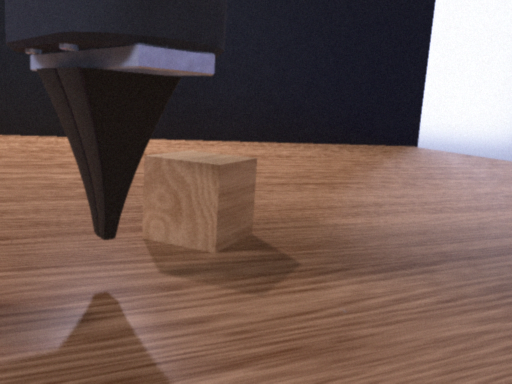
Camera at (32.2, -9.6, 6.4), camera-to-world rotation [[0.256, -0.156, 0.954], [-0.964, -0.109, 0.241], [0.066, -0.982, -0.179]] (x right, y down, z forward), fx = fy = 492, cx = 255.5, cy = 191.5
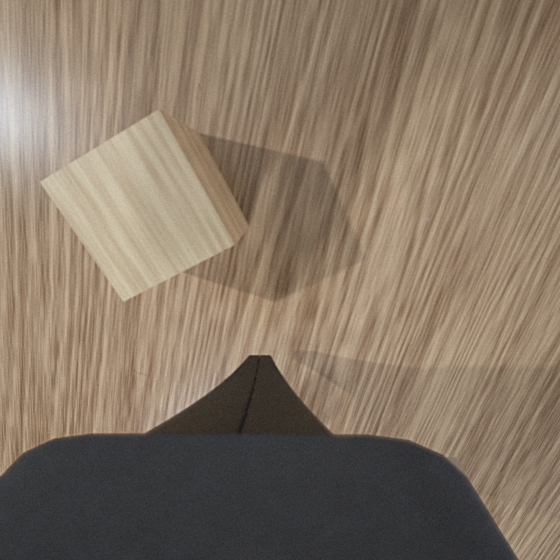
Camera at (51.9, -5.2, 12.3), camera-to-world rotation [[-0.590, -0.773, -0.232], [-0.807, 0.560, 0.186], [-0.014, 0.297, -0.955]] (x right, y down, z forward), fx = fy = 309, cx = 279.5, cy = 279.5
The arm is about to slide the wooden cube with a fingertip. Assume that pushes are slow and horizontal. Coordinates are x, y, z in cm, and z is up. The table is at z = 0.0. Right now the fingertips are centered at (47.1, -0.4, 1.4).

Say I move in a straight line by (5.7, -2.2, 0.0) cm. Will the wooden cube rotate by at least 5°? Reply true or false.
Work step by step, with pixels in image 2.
The push goes from (260, 358) to (211, 209).
In image 2, it goes mostly up.
The center of mass is at (165, 208). Projected to the push's height, it's at (170, 207).
The push's line passes right of the center of mass.
Pushing up, right of the center of mass, turns it counterclockwise.
Answer: true
